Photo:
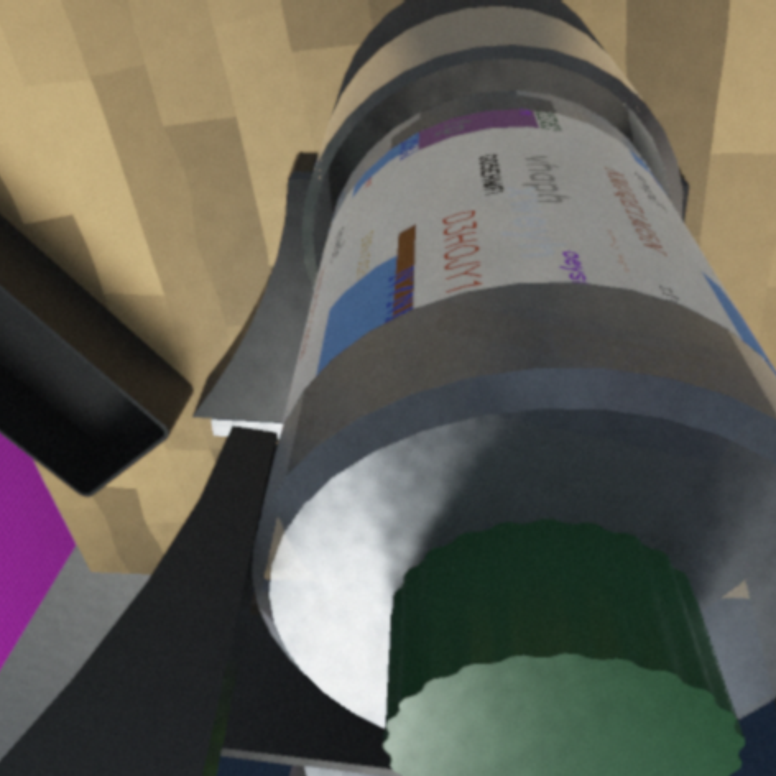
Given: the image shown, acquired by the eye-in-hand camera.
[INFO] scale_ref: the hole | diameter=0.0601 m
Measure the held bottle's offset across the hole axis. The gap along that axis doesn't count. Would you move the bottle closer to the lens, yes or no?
No
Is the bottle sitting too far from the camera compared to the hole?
No
